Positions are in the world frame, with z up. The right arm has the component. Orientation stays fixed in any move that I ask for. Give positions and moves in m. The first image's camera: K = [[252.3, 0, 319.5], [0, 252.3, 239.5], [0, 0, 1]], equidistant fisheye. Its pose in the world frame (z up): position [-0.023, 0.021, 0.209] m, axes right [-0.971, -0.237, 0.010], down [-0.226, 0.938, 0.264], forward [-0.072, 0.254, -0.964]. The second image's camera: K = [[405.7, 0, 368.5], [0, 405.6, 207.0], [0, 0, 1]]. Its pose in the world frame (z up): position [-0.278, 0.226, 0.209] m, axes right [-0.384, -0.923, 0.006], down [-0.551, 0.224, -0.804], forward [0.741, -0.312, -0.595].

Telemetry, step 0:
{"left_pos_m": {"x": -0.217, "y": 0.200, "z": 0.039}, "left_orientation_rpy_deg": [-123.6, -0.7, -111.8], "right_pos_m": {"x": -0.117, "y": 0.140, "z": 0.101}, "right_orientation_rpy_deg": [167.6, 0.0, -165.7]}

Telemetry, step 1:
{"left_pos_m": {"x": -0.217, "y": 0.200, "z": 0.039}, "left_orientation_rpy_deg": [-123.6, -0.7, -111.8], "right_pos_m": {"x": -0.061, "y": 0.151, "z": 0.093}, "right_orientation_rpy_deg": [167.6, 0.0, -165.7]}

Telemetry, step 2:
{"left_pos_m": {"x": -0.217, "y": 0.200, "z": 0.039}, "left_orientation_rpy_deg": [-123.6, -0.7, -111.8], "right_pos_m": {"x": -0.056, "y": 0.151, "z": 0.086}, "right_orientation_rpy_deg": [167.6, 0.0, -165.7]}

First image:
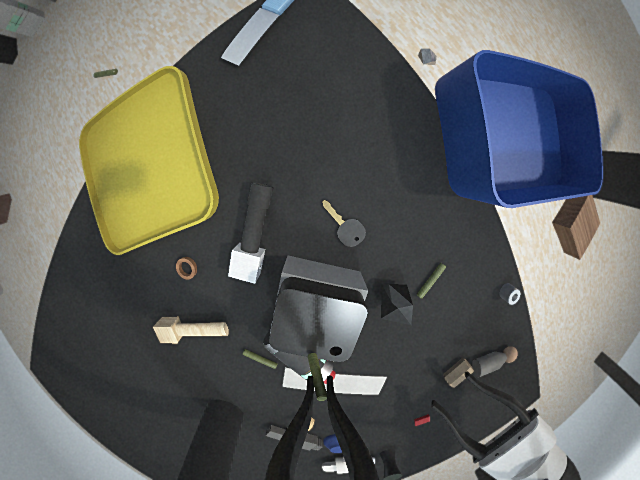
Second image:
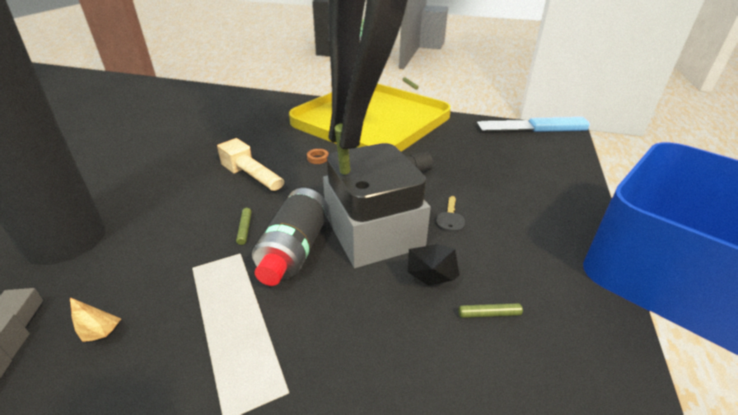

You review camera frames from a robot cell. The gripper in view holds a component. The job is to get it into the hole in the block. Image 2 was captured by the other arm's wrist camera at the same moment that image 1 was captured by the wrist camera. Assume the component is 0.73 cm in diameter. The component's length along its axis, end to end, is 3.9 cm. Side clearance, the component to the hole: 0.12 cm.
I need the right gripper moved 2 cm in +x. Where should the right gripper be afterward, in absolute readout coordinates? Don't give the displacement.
{"x": -0.036, "y": 0.151, "z": 0.086}
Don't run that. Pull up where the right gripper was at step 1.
{"x": -0.061, "y": 0.151, "z": 0.093}
